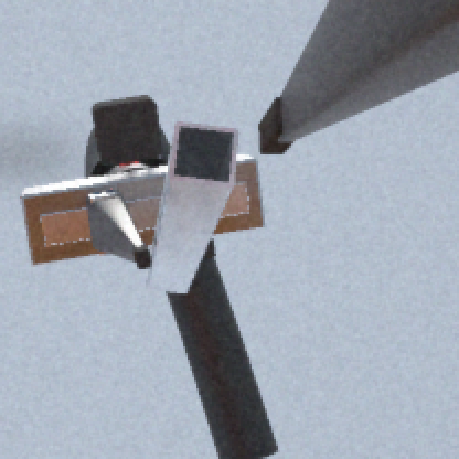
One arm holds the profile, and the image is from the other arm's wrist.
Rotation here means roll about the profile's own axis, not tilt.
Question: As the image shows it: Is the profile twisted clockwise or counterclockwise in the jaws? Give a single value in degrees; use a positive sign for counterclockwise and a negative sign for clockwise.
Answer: -17
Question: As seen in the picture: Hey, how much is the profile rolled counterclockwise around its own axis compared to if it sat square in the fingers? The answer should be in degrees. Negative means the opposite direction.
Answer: -17
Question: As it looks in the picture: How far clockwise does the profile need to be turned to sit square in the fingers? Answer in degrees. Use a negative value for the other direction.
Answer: -17
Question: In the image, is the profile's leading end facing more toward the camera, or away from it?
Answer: toward
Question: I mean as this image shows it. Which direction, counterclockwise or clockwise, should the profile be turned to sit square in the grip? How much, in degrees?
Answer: 17 degrees counterclockwise
